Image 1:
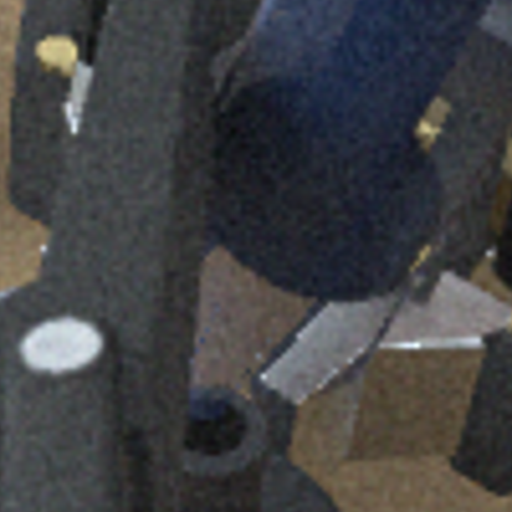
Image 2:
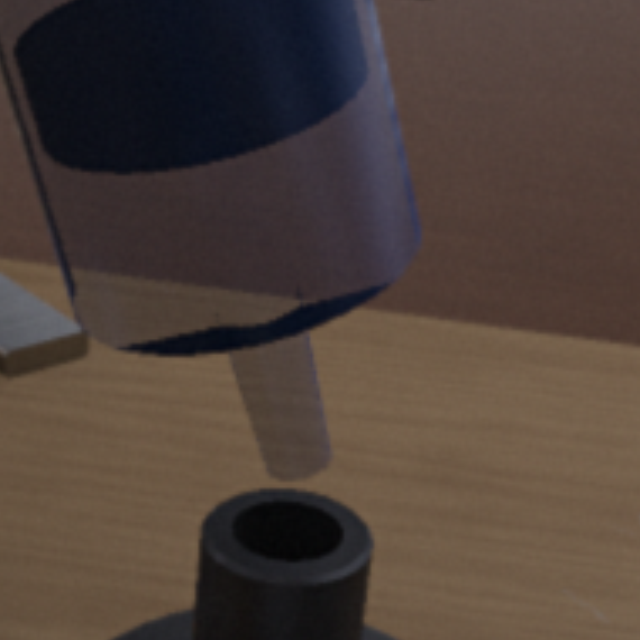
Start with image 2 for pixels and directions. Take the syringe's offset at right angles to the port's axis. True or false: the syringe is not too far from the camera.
False
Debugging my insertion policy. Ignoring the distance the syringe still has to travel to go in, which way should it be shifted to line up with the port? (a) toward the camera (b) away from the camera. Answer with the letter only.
a
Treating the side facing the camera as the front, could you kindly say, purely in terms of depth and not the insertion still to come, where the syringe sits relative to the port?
Behind it
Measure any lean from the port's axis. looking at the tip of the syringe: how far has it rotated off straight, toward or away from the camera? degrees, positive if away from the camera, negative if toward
+4°
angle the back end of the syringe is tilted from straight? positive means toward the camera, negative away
+4°
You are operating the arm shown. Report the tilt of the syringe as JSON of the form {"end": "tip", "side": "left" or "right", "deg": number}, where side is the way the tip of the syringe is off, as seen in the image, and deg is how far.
{"end": "tip", "side": "right", "deg": 17}
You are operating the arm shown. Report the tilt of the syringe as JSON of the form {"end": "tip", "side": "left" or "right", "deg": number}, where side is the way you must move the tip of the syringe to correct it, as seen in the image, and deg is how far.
{"end": "tip", "side": "left", "deg": 17}
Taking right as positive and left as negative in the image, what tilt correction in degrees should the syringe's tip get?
-17°
